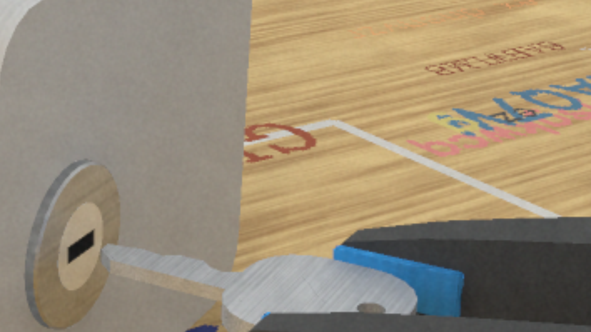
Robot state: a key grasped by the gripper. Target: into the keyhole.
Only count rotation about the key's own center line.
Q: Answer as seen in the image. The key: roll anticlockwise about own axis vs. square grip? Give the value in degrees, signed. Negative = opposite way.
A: 2
